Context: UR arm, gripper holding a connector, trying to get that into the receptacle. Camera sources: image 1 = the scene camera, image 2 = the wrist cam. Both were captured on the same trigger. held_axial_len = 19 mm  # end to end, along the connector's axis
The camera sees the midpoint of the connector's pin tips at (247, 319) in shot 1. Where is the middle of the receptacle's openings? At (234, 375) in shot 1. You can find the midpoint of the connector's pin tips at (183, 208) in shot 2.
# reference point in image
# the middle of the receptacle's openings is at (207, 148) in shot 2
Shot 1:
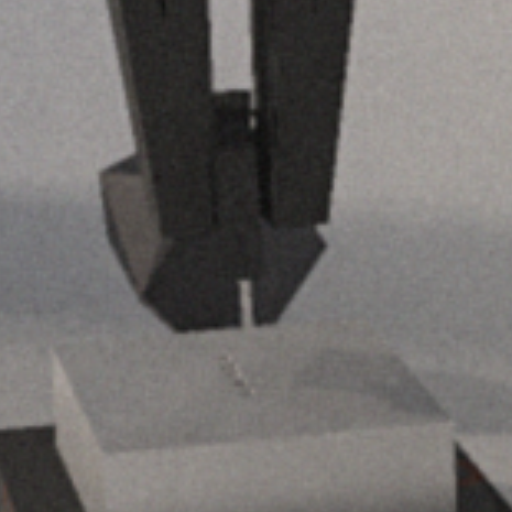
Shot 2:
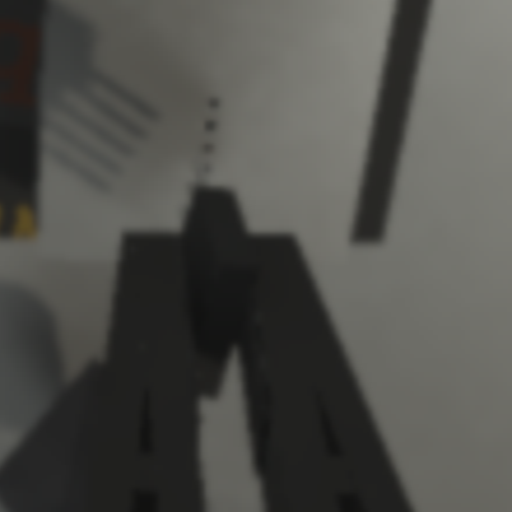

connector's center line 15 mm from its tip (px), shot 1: (235, 163)
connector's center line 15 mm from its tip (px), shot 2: (210, 304)
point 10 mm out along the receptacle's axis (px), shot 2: (217, 221)
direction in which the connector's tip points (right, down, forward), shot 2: [-0.03, -0.53, 0.84]
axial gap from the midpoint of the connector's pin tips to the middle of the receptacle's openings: 3.7 mm
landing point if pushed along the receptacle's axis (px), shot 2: (180, 181)
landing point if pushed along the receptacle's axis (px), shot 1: (249, 360)

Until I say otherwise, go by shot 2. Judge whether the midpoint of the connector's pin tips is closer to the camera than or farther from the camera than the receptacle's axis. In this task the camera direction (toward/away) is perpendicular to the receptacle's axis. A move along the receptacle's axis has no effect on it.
farther

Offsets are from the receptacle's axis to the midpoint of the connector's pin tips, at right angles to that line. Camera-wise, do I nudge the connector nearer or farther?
nearer

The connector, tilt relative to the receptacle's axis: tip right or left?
left

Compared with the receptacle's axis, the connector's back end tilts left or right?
right

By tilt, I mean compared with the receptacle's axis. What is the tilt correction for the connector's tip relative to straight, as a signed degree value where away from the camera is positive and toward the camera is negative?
-8°

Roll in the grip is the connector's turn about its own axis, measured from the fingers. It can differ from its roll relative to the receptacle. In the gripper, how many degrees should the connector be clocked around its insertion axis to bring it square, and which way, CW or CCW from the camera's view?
10° CCW

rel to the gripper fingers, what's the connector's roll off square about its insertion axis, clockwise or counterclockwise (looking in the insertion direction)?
clockwise

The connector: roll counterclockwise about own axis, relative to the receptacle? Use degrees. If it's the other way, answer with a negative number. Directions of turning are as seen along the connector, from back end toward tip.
-10

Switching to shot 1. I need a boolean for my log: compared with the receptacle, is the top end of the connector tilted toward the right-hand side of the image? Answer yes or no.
no

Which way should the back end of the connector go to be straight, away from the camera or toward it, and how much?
Away from the camera, 9 degrees.
